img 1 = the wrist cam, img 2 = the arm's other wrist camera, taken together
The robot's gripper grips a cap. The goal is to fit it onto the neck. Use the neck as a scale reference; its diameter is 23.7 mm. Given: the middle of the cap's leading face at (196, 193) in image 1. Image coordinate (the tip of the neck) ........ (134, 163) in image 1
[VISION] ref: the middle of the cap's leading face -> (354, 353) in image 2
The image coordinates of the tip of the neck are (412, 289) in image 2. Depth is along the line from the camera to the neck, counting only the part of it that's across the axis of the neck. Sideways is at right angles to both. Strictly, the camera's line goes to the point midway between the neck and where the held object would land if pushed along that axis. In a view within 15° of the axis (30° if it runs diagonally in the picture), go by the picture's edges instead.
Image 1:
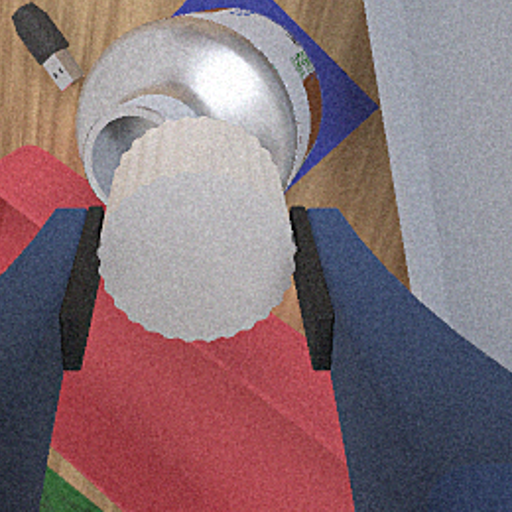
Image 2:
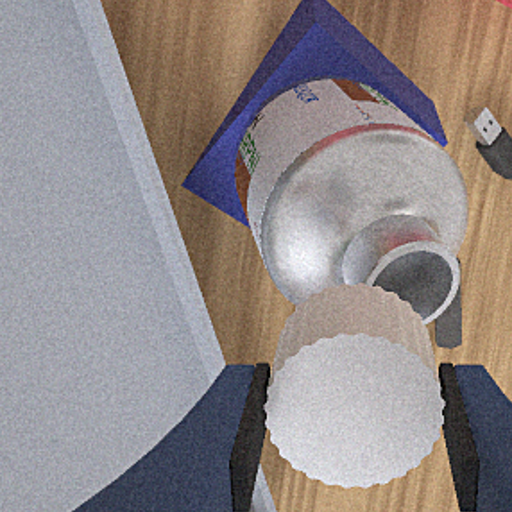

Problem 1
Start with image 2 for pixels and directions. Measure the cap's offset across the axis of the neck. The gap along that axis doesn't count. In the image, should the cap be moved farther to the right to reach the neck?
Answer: Yes
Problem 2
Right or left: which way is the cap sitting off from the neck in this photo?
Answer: left
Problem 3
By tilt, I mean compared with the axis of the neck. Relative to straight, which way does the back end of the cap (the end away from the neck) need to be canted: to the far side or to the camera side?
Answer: Far side
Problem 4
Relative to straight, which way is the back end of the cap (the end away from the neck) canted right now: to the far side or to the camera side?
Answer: Camera side
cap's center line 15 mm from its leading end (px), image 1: (196, 244)
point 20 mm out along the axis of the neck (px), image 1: (87, 194)
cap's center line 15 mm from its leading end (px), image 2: (354, 400)
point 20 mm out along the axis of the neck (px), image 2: (453, 348)
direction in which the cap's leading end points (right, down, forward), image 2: [0.00, -0.30, 0.95]
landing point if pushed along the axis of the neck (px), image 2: (331, 307)
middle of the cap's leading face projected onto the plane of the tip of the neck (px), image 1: (221, 170)
